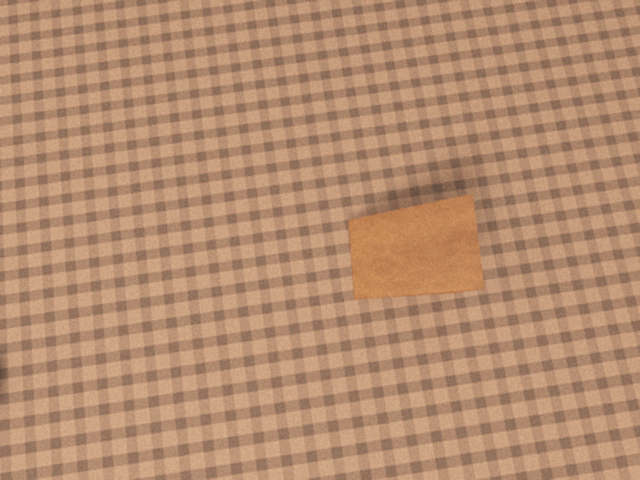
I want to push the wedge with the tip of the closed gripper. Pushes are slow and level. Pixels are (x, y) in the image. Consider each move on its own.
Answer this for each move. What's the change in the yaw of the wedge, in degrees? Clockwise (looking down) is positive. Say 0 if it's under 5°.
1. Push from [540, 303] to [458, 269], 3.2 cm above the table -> 25
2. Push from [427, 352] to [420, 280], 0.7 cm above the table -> 0
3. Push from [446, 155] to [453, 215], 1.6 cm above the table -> 35
